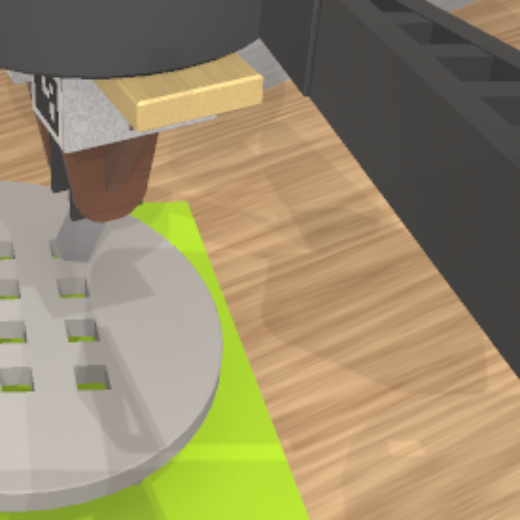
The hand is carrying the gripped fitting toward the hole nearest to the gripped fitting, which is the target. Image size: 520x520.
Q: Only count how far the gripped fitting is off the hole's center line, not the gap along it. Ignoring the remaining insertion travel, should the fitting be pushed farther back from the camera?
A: Yes.

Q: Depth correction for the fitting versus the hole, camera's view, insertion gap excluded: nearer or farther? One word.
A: farther

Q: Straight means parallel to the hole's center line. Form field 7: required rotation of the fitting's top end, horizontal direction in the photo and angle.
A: Left, 16.8°

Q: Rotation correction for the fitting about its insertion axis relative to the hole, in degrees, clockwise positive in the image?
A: +9.7

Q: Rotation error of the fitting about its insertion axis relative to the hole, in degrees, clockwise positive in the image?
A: -9.7

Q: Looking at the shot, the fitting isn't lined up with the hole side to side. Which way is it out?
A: Right

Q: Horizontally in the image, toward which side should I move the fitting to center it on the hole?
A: The left.

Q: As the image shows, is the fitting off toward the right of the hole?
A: Yes
